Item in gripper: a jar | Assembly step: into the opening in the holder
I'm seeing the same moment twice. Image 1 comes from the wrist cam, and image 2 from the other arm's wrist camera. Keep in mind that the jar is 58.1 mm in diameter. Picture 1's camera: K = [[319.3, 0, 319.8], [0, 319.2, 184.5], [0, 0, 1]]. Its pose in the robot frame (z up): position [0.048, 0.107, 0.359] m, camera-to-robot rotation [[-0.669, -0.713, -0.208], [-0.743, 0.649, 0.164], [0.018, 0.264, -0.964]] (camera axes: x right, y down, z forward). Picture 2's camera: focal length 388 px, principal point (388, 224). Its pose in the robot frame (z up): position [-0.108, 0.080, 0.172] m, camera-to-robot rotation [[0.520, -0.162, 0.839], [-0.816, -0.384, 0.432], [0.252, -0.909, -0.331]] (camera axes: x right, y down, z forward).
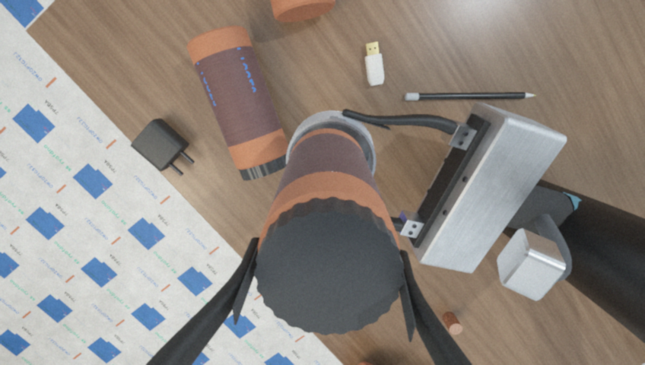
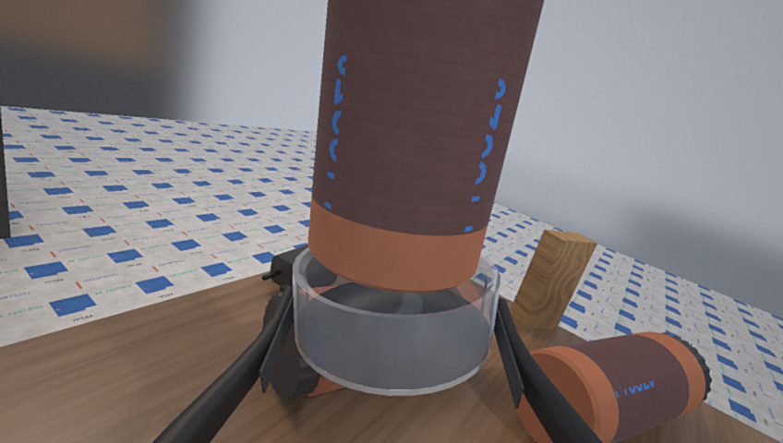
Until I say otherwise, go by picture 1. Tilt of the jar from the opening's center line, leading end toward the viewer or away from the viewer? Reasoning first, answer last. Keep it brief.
Leading end at (327, 165)
50 mm back along its center line: (327, 190)
If it were straight, that would be at (322, 196)
The difference has a component of 7.0 px toward the viewer
At about 1.41 px/mm, that's 7.0 / 1.41 = 5.0 mm
Its rear end leans asin(5.0 / 50) = 6° that way, so its leading end points away from the viewer
Answer: Away

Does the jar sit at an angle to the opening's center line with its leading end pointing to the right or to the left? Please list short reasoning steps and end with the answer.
Leading end at (327, 165)
50 mm back along its center line: (327, 190)
If it were straight, that would be at (322, 196)
The difference has a component of 3.8 px to the right
At about 1.6 px/mm, that's 3.8 / 1.6 = 2.4 mm
Its rear end leans asin(2.4 / 50) = 3° that way, so its leading end points to the left
Answer: Left

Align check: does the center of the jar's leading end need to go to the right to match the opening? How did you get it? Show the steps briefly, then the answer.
Leading end at (327, 165), opening at (330, 163)
Gap along the axis ≈ 3.1 mm
Pushed straight in, it lands at (327, 164)
Its miss has a component of 3.2 px to the left
Scale that way ≈ 1.29 px/mm
Offset = 3.2 / 1.29 = 2.5 mm
Answer: Yes
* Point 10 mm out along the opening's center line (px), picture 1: (330, 168)
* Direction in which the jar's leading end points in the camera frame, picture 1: [0.01, -0.36, 0.93]
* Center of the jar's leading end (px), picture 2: (392, 252)
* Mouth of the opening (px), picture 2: (396, 263)
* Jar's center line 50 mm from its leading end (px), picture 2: (417, 103)
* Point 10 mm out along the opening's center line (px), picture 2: (397, 236)
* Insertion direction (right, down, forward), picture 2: [-0.04, 0.95, 0.31]
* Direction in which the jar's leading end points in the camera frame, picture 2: [-0.15, 0.93, 0.34]
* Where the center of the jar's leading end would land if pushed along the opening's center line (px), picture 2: (391, 260)

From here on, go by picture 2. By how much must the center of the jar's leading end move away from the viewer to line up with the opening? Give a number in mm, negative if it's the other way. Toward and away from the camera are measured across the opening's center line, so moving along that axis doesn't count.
-2.2

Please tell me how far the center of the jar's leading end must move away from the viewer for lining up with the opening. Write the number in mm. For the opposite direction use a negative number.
-2.2
